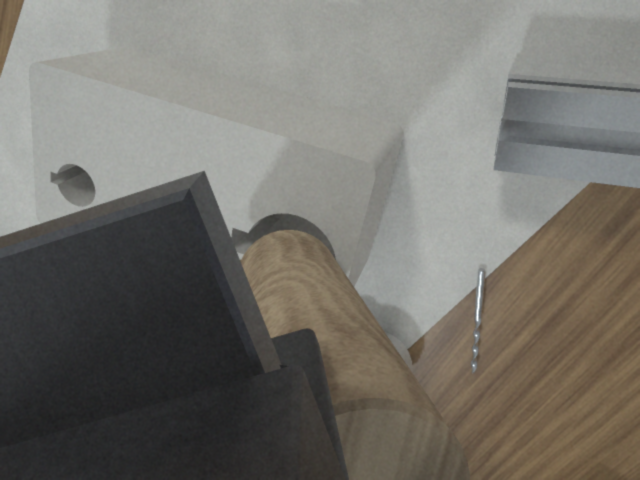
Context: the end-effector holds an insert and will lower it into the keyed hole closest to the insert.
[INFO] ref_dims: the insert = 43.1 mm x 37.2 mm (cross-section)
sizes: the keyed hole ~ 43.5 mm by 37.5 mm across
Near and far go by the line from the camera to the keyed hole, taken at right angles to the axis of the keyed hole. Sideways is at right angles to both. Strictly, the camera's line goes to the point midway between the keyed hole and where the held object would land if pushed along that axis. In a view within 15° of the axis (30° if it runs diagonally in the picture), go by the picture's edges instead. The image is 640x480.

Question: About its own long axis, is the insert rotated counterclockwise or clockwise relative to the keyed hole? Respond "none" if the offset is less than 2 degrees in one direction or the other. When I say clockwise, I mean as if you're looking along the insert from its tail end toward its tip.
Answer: none
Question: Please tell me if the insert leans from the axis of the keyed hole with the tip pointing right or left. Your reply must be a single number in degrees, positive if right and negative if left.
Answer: -15
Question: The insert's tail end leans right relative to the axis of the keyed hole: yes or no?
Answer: yes
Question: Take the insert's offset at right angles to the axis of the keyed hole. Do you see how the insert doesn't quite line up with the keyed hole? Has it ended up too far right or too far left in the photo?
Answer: It's ended up too far right.
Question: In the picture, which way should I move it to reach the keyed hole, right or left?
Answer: left
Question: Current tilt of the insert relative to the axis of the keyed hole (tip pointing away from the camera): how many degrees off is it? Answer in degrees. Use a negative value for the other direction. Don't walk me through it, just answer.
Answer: 25
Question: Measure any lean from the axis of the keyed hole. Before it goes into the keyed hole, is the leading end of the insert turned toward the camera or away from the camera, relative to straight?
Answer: away
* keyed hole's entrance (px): (289, 258)
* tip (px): (287, 278)
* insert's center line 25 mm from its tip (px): (295, 301)
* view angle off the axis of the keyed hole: 34 degrees
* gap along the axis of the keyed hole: 10.8 mm
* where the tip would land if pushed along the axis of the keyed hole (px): (297, 265)
